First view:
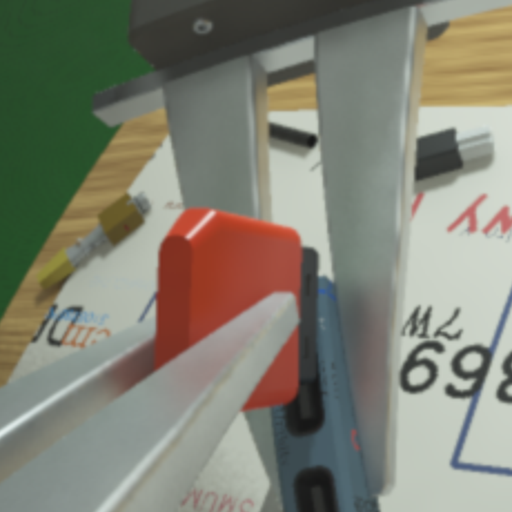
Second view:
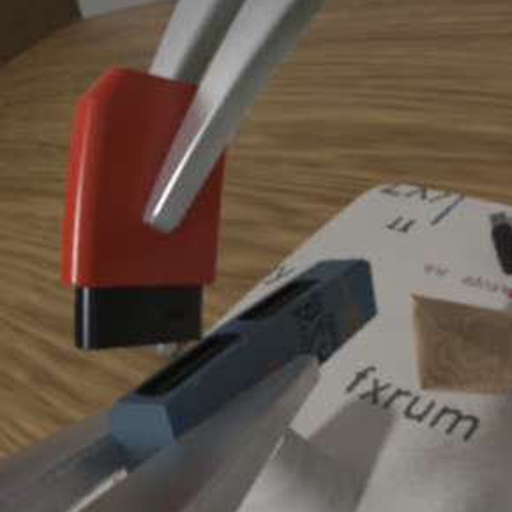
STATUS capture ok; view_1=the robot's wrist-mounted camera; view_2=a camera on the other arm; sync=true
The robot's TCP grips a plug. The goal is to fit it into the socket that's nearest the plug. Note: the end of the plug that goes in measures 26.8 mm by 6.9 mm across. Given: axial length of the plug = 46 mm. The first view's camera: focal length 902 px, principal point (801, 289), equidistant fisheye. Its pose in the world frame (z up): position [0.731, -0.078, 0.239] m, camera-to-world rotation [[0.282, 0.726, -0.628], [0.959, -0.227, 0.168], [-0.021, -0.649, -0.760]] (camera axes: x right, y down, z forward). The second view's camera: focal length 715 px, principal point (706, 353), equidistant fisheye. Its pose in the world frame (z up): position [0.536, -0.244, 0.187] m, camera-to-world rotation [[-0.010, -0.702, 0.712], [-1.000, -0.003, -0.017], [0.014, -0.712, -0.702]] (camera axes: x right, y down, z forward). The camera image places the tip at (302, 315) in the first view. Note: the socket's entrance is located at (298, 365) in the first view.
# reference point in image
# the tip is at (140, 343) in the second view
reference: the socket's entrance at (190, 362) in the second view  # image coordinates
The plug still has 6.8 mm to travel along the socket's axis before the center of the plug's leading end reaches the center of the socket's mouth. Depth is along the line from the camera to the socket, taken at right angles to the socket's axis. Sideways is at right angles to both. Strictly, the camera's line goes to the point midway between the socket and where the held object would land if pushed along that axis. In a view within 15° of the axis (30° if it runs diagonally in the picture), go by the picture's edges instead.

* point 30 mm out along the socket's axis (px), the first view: (228, 319)
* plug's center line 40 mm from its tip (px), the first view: (194, 313)
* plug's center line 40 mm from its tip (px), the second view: (155, 116)
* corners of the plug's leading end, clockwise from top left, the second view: (70, 347), (186, 337), (206, 340), (87, 351)
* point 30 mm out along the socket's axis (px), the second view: (158, 202)
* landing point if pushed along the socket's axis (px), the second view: (149, 378)
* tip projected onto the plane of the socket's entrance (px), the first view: (316, 325)
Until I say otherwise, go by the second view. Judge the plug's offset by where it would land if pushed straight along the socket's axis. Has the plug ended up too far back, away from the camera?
No
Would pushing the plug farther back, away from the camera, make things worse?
No
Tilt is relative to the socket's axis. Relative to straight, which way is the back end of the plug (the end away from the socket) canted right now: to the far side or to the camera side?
Far side
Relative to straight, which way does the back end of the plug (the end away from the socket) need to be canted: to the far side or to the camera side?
Camera side
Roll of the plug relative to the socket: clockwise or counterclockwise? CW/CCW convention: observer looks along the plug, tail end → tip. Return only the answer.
clockwise
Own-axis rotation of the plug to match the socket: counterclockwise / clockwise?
counterclockwise
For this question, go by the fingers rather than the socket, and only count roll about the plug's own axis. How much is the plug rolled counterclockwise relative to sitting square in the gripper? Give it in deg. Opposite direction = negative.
-2
